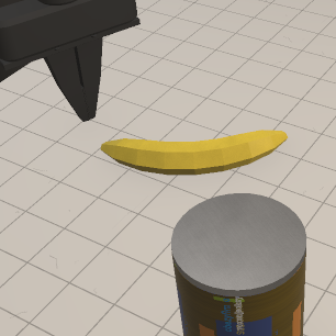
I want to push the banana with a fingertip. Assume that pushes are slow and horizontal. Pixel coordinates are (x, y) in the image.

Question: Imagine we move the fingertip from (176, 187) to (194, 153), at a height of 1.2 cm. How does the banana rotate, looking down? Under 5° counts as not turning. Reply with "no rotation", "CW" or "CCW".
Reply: no rotation
